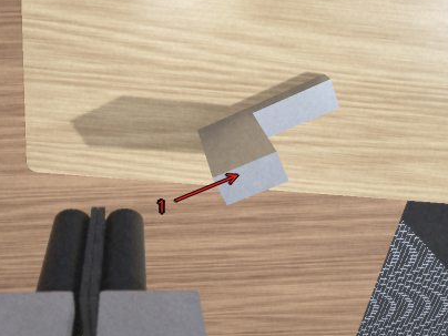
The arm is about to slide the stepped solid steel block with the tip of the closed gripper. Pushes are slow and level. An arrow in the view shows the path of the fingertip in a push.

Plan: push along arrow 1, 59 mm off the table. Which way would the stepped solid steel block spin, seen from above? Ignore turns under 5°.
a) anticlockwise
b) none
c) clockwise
b
